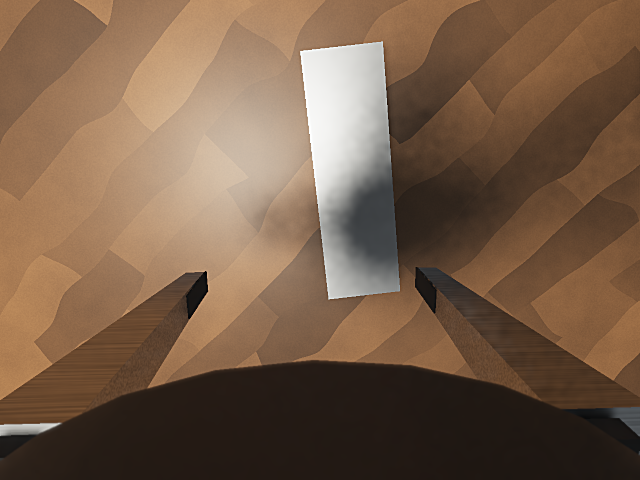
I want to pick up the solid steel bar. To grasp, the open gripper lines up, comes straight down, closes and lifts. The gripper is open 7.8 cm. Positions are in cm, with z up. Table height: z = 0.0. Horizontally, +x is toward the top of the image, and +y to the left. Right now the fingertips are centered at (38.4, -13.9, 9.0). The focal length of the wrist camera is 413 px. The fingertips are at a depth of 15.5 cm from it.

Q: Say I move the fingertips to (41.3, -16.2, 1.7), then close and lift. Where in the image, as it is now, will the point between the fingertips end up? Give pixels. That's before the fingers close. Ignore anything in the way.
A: (353, 180)

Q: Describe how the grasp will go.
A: The fingers miss it, and close on air.

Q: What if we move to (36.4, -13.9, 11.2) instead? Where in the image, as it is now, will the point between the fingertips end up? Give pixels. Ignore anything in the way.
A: (312, 355)

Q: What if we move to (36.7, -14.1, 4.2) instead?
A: (314, 279)

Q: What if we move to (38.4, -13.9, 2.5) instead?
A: (311, 238)

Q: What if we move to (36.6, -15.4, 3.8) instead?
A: (339, 278)

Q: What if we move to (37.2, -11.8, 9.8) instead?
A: (252, 316)

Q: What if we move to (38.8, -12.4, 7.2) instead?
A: (275, 255)

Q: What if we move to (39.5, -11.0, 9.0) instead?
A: (230, 249)
